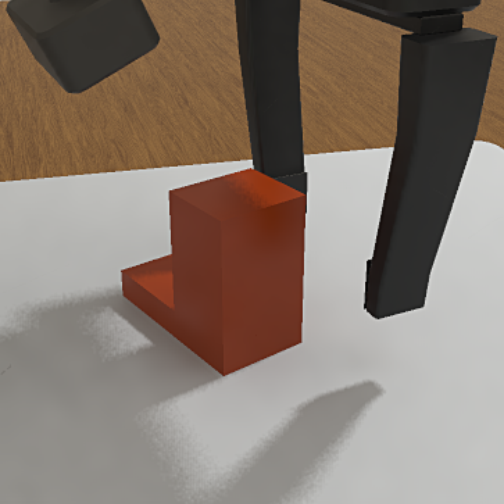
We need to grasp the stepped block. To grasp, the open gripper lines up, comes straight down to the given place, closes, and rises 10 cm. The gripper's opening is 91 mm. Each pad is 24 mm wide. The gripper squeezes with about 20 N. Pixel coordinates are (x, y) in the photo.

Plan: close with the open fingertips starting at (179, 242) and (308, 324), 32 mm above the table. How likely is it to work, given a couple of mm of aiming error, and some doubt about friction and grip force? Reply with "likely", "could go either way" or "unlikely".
likely
